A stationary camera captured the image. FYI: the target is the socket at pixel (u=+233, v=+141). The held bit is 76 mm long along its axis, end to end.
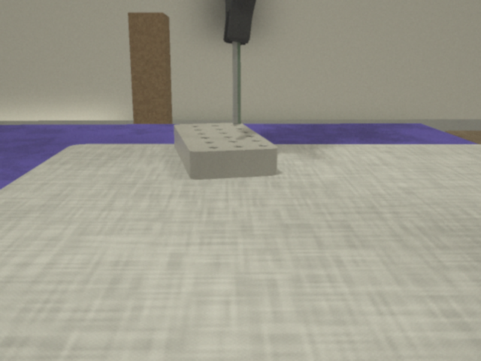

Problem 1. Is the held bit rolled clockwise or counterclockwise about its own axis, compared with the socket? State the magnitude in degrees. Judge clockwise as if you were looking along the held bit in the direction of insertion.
Hard to tell from this view: somewhere between 21° clockwise and 32° counterclockwise. I'd look again from closer, or from another side.
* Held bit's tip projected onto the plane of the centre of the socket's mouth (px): (236, 139)
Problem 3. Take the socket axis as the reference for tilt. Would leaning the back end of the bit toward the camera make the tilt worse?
No
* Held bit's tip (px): (236, 124)
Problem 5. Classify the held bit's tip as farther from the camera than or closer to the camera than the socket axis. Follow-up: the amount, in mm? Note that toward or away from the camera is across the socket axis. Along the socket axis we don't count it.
Unclear from this view: probably between 1.0 mm closer and 18.0 mm farther. I'd look again from closer, or from another side.
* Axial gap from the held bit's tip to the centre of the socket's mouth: 12.5 mm
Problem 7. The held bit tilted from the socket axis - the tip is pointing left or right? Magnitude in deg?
1° right
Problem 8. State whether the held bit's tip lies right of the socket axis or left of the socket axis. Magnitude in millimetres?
3.0 mm right
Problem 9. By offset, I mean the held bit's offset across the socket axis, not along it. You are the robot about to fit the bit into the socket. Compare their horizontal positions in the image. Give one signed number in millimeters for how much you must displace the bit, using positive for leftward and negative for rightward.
+3.0 mm
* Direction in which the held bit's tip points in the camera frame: [0.01, 1.00, 0.06]
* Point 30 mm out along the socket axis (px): (233, 103)
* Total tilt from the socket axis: 12°
